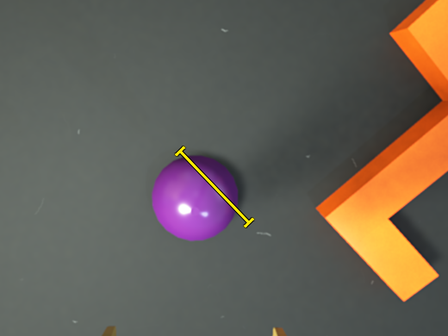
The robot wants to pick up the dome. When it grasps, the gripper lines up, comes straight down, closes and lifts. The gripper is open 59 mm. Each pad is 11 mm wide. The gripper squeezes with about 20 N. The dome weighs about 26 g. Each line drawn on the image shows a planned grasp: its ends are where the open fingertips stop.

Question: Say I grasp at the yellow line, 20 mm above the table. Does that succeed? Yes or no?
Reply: No
